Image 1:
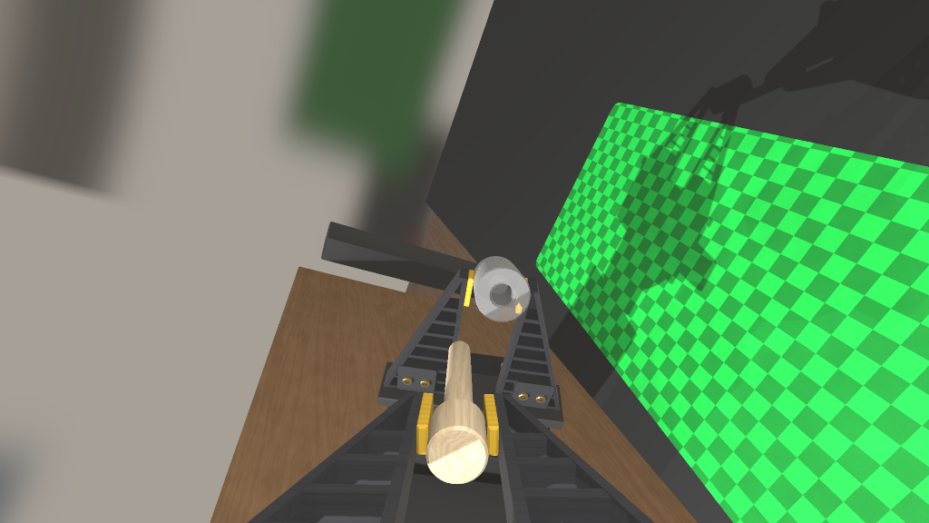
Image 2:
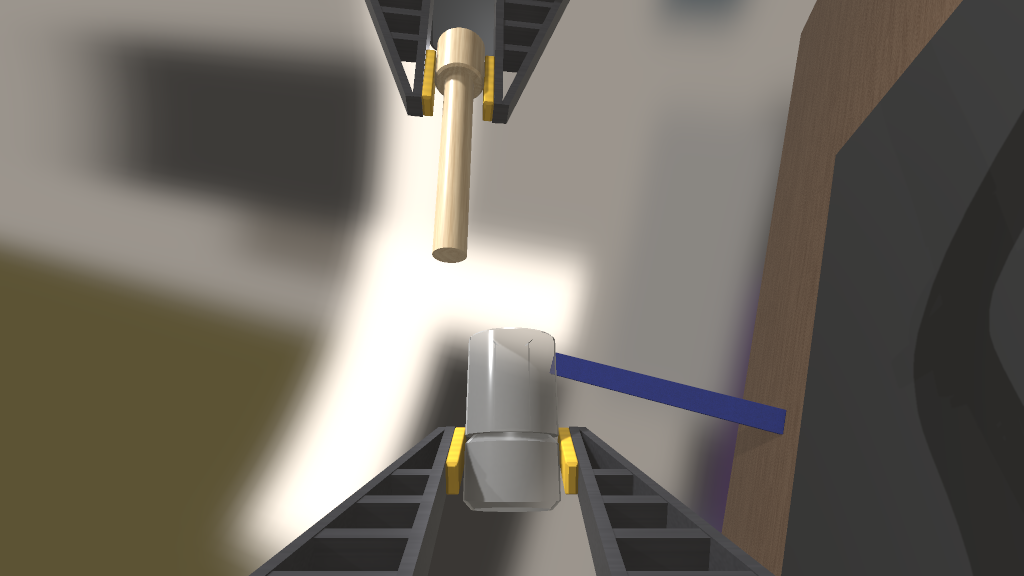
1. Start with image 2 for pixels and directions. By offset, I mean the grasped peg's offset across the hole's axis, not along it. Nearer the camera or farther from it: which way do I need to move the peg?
Farther from it.
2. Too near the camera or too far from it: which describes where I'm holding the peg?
Too near the camera.
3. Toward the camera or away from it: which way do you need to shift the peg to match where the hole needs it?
Away
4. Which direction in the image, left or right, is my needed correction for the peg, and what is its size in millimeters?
Right, 12.7 mm
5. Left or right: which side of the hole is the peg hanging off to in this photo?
left
